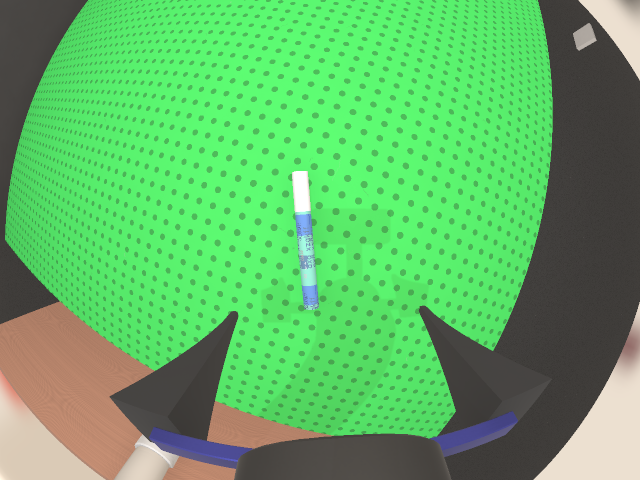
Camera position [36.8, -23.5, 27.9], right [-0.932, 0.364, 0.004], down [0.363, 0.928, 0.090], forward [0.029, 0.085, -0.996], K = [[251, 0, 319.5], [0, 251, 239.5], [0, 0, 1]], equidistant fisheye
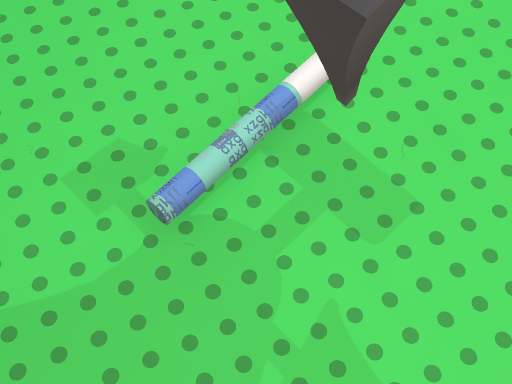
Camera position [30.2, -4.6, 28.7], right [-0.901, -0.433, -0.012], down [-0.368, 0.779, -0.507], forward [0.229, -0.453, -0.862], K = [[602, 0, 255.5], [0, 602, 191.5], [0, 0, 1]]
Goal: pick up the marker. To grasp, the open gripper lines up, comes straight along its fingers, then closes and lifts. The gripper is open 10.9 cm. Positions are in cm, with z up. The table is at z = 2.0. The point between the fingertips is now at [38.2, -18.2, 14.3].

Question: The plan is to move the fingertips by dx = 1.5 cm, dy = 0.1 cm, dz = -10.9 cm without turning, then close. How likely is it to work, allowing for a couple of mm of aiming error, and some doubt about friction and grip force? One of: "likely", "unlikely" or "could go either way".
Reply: could go either way
